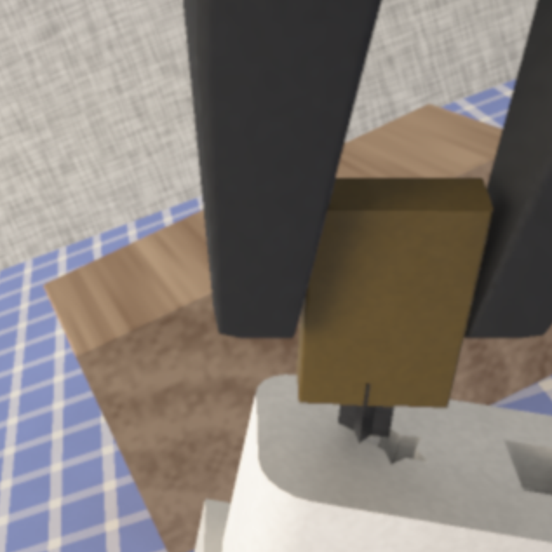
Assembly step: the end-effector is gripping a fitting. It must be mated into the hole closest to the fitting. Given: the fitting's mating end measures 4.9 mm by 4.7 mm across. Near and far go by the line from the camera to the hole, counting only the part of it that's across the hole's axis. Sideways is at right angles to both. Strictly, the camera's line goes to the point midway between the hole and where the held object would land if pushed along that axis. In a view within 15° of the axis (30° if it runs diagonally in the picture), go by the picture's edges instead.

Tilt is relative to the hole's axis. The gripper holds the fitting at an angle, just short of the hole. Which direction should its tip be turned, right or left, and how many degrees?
Left, 5 degrees
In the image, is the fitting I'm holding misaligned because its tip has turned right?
Yes
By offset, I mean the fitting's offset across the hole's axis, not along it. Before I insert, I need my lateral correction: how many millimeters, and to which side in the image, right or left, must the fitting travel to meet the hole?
3.4 mm, right
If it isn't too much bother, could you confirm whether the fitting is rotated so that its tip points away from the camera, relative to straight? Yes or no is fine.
Yes
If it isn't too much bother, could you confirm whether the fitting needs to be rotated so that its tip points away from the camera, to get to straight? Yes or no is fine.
No
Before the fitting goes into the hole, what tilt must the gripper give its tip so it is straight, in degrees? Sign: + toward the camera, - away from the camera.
+15°
